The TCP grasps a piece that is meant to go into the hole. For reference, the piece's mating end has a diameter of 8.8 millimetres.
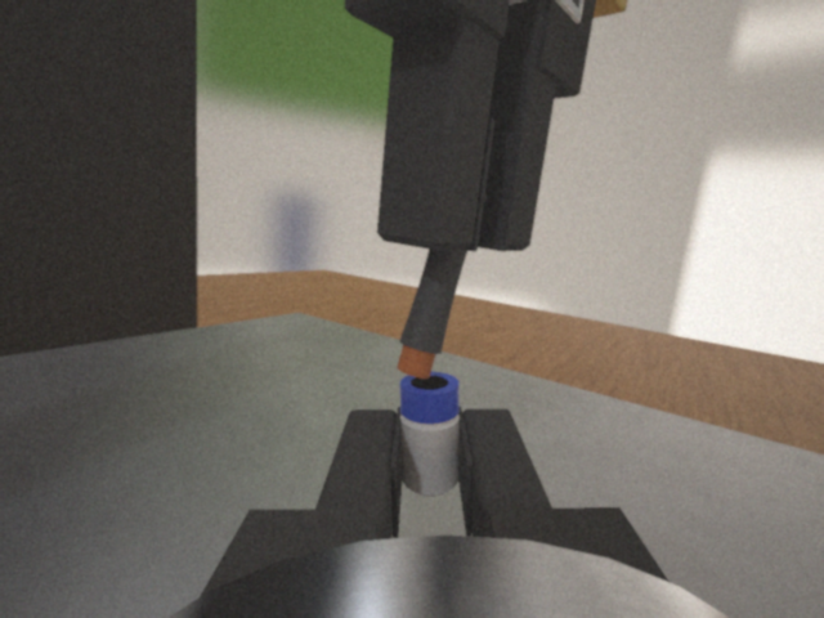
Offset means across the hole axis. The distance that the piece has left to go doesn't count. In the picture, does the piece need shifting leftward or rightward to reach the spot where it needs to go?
It needs shifting rightward.

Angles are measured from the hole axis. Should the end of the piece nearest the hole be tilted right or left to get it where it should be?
right

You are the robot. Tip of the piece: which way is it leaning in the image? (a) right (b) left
b

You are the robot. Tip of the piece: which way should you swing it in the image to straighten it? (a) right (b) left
a

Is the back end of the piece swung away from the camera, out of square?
Yes

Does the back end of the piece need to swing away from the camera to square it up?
No

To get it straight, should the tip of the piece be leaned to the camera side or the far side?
Lean it 9° to the far side.
